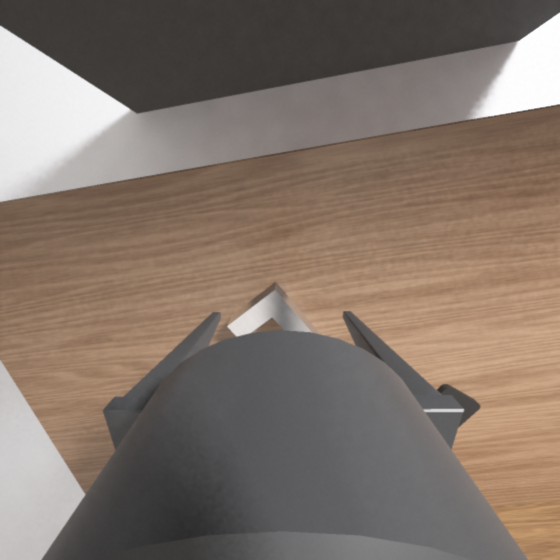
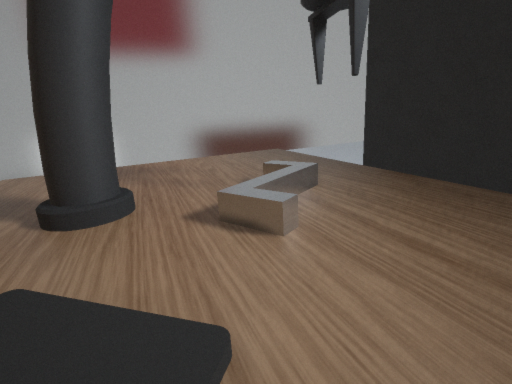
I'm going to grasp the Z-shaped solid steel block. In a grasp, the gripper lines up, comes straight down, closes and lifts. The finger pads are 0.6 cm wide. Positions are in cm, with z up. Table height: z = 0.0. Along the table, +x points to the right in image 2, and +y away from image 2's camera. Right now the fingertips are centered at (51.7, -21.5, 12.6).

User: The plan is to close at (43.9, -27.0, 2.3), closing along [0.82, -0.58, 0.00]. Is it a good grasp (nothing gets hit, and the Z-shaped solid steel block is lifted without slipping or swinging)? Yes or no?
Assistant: Yes

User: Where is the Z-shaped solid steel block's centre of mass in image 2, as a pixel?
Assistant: (276, 187)
